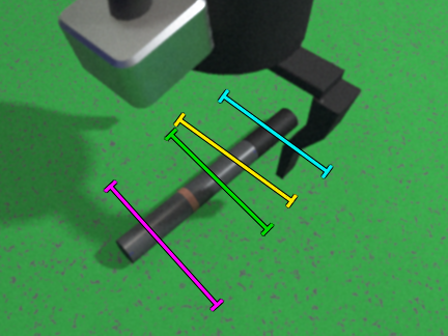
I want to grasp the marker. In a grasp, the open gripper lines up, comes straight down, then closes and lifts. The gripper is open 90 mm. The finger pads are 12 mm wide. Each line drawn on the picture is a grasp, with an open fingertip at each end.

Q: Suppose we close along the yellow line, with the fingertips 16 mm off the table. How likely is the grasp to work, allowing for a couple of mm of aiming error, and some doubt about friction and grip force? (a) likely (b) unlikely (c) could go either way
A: b
